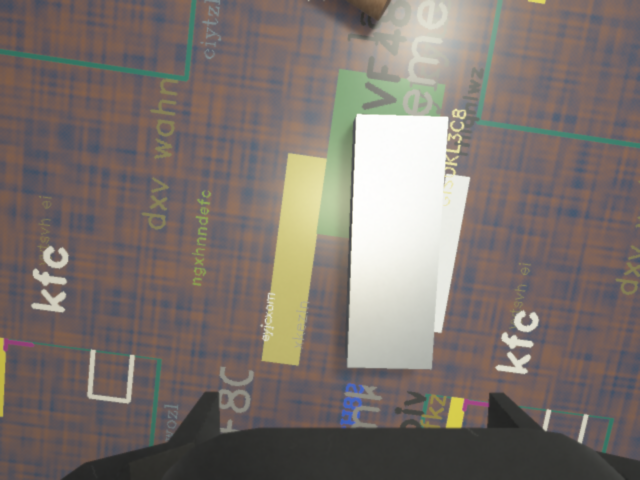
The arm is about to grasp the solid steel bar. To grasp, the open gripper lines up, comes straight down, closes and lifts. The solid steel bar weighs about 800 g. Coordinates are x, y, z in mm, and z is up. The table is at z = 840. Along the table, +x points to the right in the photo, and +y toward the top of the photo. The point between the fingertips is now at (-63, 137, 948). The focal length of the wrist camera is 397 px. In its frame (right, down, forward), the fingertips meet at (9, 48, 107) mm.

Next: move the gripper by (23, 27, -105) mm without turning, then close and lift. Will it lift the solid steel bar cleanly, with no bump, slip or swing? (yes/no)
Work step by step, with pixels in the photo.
Open fingertips: (311, 255) and (448, 256)
Their height above the table: 3 mm
Way in: clear.
The fingers overlap it by 16 mm from their tips.
Width at the pads: 42 mm
Once gripped, the pads press on it head-on.
Weight: about 800 g
Center of mass: (391, 244), 7 mm horizontally from the middle of where it's gripped
The pads can hold that.
Answer: yes

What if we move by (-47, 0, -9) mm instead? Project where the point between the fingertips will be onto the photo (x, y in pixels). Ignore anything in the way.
(190, 400)

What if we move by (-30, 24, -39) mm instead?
(261, 294)

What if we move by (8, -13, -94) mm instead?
(351, 336)
